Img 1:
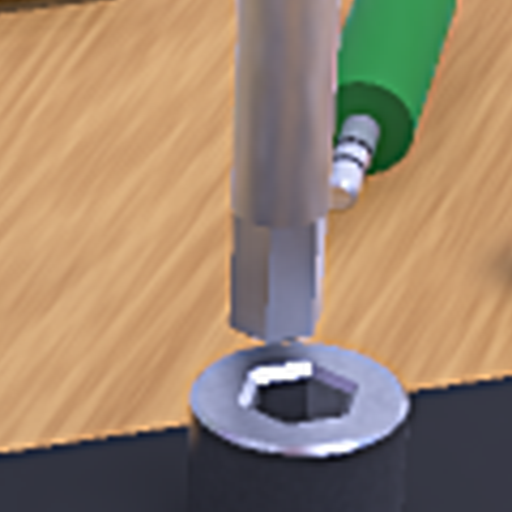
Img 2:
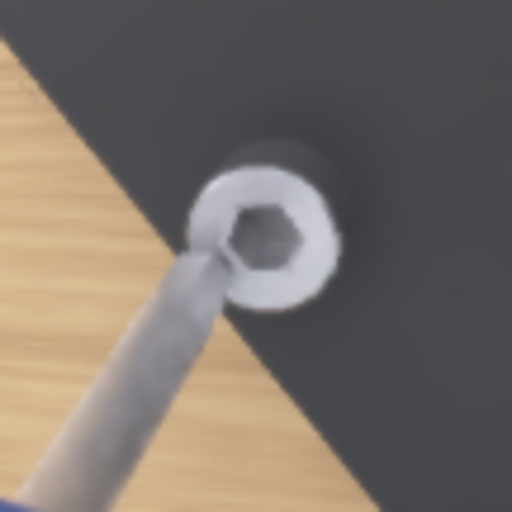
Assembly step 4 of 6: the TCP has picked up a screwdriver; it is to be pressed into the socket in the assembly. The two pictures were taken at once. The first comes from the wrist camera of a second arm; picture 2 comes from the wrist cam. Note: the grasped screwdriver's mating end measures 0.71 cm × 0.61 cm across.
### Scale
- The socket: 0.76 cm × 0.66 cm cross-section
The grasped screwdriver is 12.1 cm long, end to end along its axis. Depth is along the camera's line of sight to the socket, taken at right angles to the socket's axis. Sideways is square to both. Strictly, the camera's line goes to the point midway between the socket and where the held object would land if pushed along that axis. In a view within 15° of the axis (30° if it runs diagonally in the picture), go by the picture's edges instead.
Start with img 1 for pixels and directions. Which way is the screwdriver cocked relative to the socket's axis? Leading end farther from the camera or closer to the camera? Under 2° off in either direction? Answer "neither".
neither
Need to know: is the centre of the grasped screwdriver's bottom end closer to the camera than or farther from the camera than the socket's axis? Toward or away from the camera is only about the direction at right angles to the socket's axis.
farther
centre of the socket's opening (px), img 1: (298,393)
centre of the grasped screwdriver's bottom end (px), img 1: (275,324)
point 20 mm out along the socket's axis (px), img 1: (310,147)
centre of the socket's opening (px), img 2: (261,241)
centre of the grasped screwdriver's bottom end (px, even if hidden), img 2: (201,280)
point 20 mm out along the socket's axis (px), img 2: (217,321)
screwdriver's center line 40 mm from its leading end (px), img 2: (89,464)
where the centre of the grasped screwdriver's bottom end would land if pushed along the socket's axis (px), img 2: (205,273)
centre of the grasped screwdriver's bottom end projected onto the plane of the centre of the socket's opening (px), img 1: (274,345)
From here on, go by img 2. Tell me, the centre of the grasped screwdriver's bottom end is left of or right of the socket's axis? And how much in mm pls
left, 3 mm
